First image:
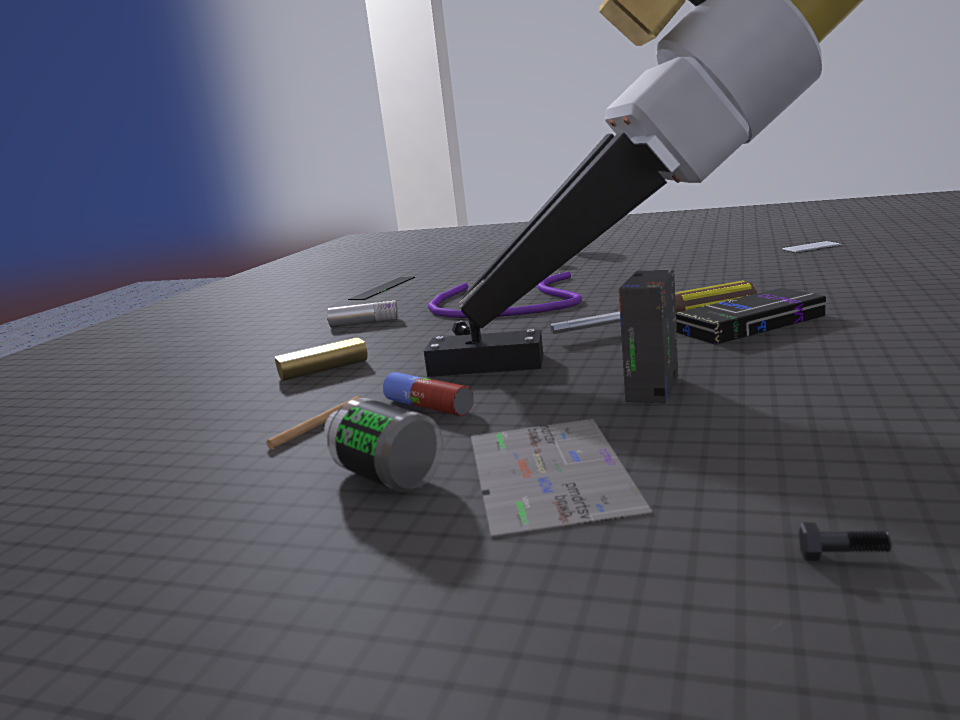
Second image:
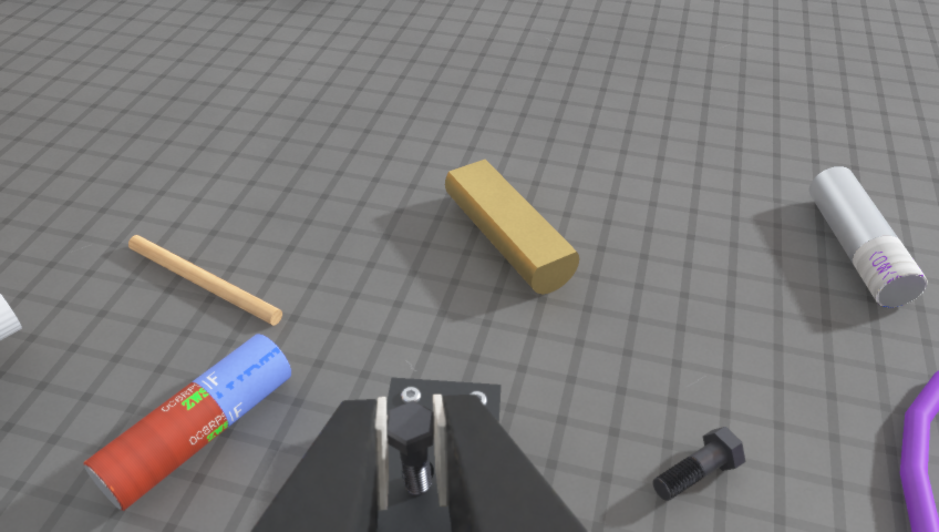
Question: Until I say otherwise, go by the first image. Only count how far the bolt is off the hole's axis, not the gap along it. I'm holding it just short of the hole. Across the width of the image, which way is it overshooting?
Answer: To the right.
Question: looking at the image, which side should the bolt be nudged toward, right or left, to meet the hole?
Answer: left
